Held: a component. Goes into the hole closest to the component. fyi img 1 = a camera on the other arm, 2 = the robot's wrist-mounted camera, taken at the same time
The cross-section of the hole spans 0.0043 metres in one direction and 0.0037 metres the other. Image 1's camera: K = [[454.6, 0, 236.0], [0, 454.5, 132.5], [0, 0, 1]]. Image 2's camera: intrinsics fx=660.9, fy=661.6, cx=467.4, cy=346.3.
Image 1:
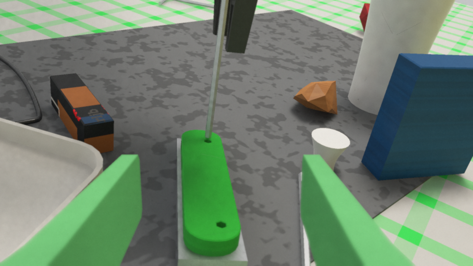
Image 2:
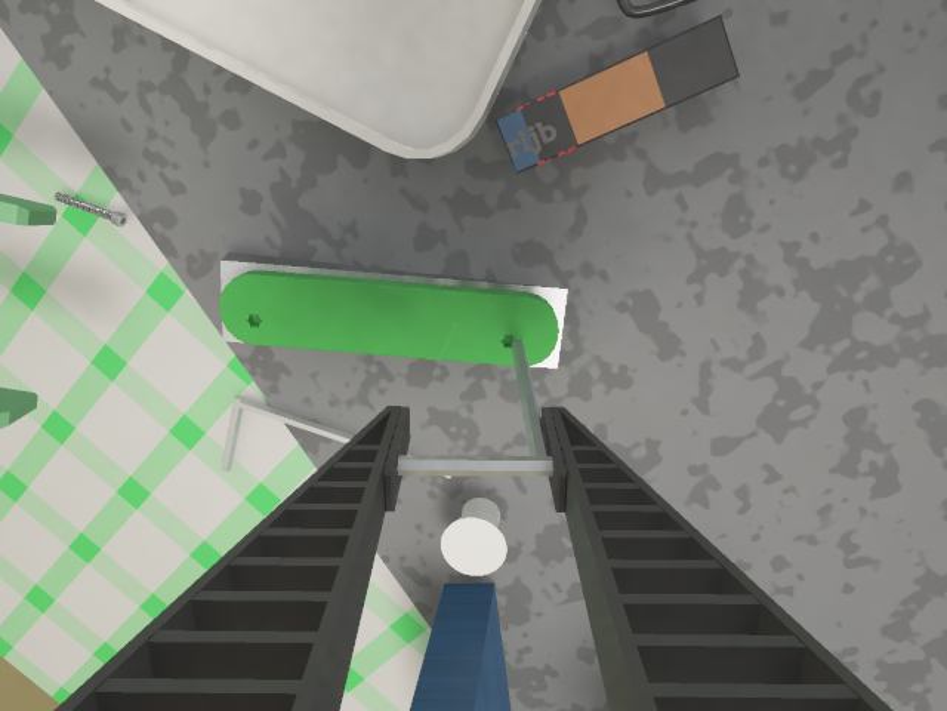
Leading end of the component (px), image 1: (208, 137)
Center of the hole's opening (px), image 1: (208, 141)
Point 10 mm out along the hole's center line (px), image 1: (210, 123)
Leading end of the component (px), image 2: (517, 343)
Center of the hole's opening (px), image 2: (508, 341)
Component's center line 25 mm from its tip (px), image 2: (523, 372)
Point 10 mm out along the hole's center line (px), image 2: (510, 352)
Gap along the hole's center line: 1 mm
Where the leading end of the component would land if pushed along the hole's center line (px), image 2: (517, 342)
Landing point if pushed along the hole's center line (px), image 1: (207, 139)
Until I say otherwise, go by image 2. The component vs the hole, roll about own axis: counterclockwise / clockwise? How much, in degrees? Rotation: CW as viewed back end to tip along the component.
Unclear from this view: probably between 16.0 deg clockwise and 13.0 deg counterclockwise. A closer look or another angle would help.
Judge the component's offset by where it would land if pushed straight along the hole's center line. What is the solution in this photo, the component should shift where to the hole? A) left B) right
A
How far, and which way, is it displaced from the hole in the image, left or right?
3 mm right
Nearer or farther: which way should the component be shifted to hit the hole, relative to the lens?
Nearer
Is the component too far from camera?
Yes
